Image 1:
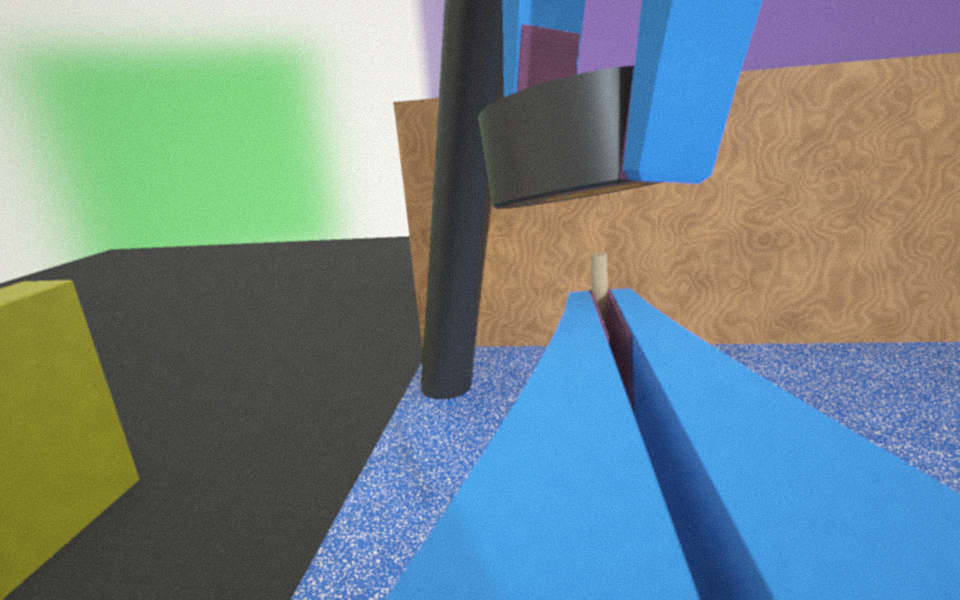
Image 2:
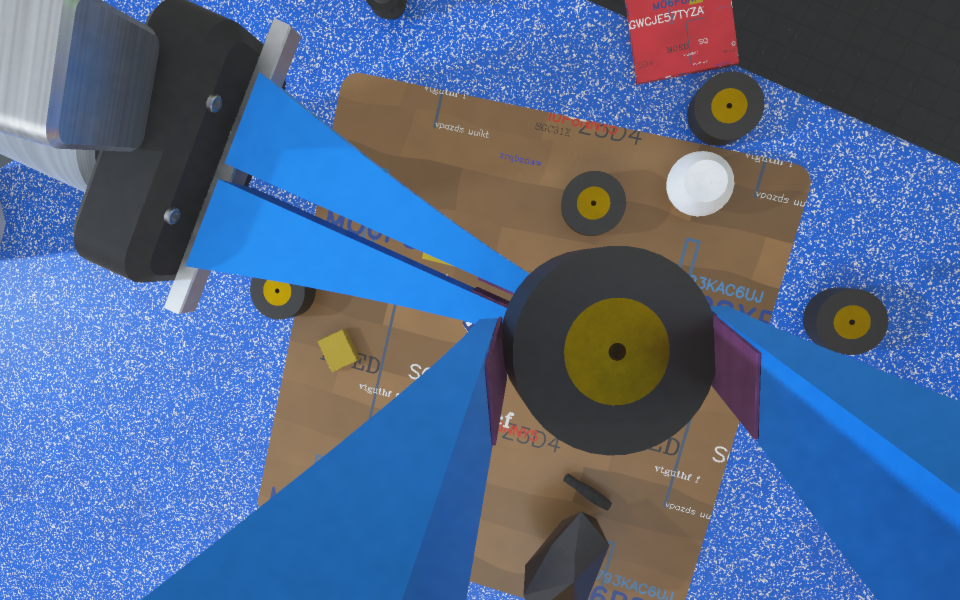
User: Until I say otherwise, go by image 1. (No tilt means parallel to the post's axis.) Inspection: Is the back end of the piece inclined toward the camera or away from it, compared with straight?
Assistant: The back end is inclined 11° away from the camera.

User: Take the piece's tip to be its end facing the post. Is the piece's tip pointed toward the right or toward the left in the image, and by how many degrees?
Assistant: Toward the right, 6°

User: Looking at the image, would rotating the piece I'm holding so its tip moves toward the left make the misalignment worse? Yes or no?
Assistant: No

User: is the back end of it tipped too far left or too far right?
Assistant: left

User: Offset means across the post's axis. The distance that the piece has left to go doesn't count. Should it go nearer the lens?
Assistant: Yes

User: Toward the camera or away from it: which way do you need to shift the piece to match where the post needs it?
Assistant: Toward

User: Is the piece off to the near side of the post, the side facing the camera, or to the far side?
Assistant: far

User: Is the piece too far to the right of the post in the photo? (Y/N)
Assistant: N

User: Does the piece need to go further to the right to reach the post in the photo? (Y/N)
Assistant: Y
